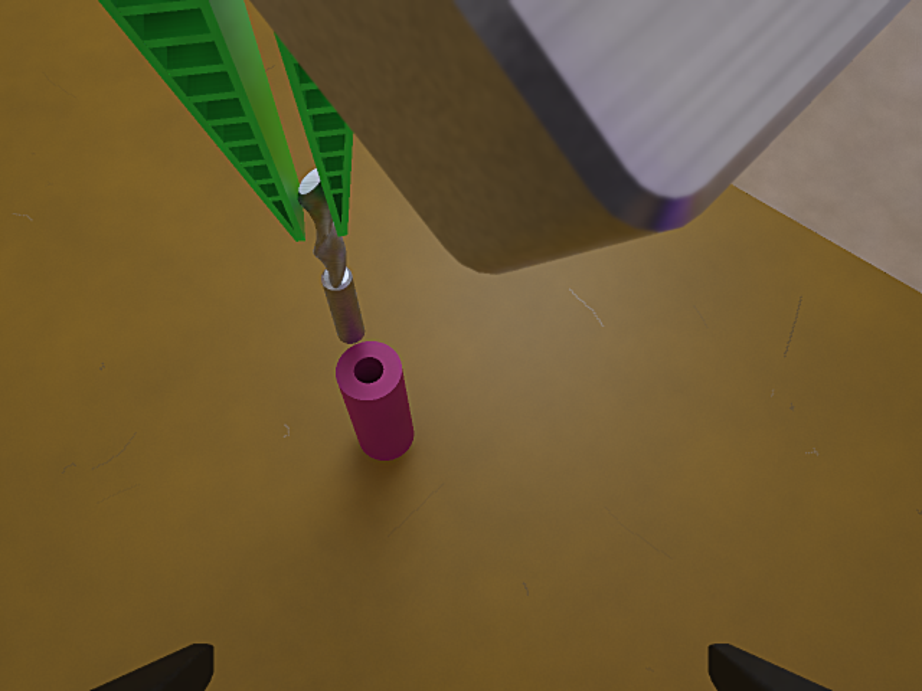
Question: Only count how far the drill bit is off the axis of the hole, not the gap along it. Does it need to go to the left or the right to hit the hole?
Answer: right
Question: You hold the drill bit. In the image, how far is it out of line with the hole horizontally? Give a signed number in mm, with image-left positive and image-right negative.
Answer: +2.4 mm
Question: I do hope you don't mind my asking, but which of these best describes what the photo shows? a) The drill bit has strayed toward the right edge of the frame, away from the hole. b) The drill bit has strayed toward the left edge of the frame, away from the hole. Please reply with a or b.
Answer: b
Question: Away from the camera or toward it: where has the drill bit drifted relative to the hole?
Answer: Away from it
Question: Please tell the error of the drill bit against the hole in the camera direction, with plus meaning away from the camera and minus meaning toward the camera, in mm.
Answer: +13.7 mm
